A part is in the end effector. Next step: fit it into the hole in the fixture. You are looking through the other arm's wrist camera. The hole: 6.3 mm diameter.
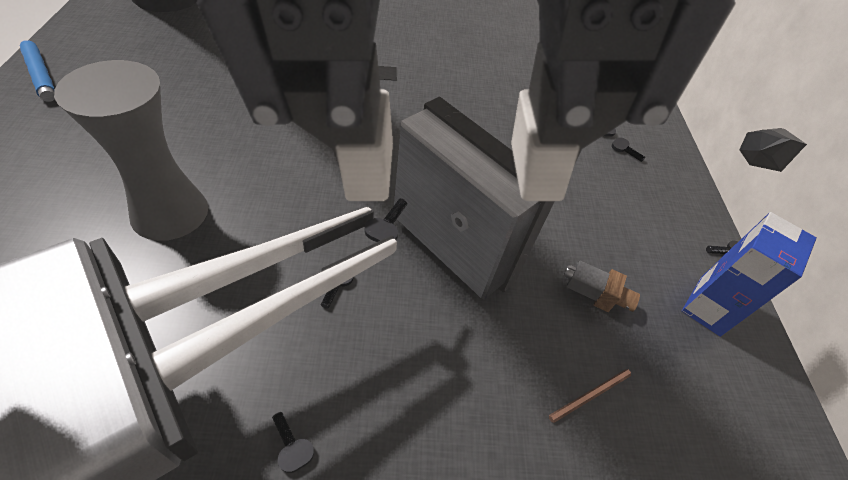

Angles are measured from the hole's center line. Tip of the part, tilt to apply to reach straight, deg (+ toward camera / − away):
9.5°

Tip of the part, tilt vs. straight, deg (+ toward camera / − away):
-9.5°

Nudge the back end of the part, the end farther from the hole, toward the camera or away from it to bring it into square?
Away from it

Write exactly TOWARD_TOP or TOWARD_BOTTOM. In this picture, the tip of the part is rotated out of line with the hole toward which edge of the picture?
TOWARD_TOP

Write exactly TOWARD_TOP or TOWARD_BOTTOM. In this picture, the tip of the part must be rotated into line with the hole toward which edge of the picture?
TOWARD_BOTTOM

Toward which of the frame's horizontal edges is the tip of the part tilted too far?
Toward the top edge

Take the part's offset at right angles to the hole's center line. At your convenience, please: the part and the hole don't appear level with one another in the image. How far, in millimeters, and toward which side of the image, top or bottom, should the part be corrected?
Toward the bottom, 27.3 mm
